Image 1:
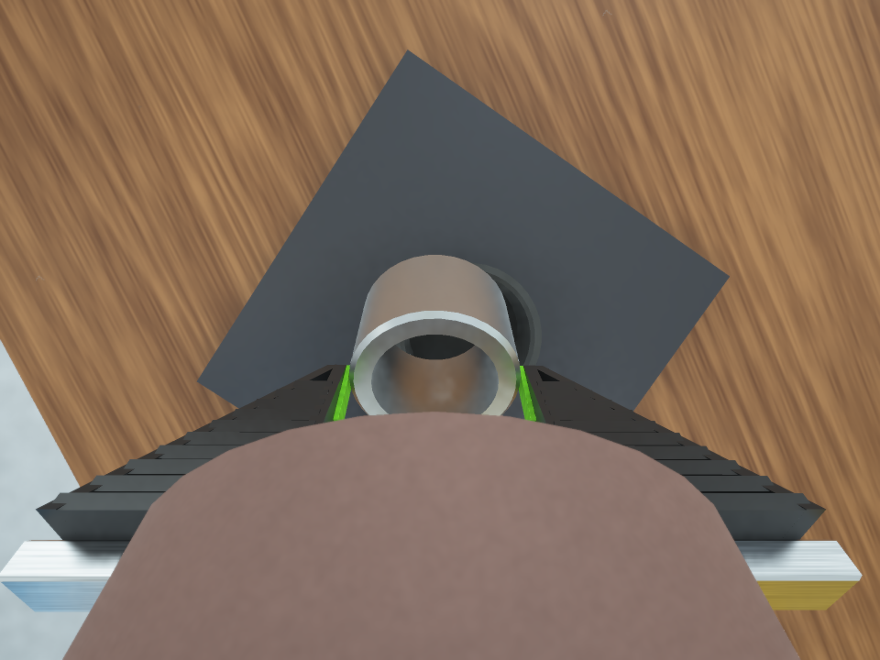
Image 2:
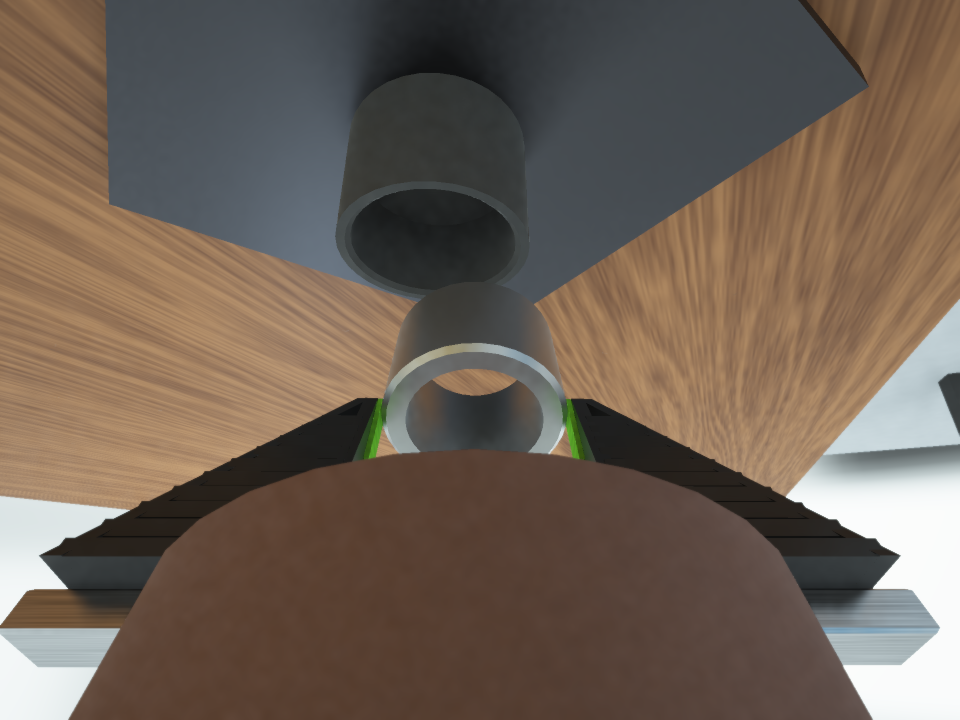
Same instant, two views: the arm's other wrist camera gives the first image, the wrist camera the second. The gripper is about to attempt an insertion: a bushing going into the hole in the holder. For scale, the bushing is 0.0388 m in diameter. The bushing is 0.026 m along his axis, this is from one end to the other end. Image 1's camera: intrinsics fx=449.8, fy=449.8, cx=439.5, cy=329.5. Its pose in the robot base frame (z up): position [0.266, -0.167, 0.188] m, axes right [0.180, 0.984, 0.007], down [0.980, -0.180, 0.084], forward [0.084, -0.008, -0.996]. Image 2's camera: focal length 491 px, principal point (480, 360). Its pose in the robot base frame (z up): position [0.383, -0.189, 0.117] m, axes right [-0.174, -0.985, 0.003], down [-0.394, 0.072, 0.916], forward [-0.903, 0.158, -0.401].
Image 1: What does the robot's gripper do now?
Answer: Tilt the bushing's tail end 31° up in the image, pivoting on its leading end. Shift the bushing 10.5 mm right and 7.5 mm down in the image. Then slide it straight in.
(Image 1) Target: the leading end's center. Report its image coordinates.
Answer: (435, 319)
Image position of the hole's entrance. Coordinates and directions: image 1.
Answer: (467, 337)
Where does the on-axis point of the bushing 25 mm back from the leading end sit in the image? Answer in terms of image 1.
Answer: (435, 381)
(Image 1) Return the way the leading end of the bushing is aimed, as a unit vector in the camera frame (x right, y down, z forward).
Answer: [-0.01, -0.58, 0.81]
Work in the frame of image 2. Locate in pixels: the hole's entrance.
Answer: (433, 251)
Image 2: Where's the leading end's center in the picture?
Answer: (474, 351)
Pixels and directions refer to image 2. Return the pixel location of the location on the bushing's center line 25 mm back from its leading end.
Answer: (474, 419)
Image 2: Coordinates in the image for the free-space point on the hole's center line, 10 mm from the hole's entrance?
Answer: (432, 284)
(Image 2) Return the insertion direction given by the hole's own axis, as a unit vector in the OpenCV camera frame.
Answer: [0.00, -0.92, 0.40]
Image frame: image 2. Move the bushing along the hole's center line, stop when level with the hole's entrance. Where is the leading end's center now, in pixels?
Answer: (474, 267)
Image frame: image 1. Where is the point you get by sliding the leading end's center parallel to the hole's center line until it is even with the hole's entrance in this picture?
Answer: (435, 314)
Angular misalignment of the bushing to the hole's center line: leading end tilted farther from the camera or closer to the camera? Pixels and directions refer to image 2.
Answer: farther
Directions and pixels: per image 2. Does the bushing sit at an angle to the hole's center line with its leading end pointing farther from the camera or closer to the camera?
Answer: farther
